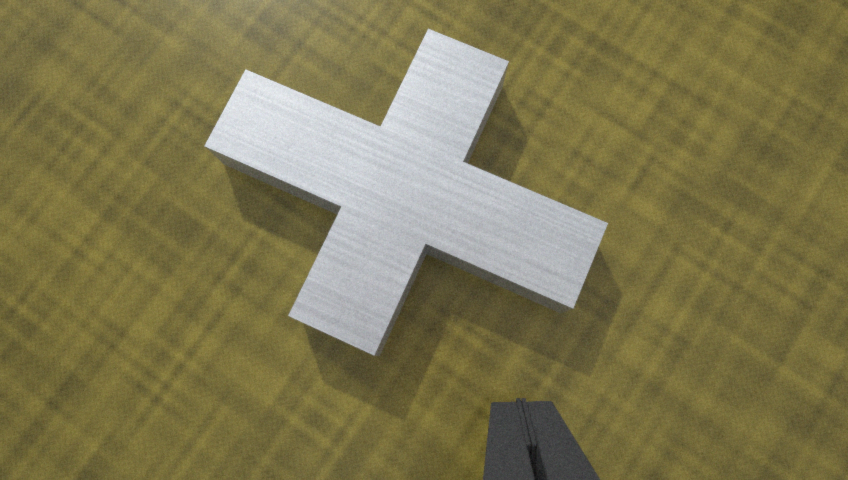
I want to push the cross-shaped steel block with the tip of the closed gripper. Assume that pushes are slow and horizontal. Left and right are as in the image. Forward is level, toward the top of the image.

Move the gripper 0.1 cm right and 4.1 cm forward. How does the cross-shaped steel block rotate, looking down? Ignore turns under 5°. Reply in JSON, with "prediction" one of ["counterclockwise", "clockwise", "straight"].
{"prediction": "counterclockwise"}
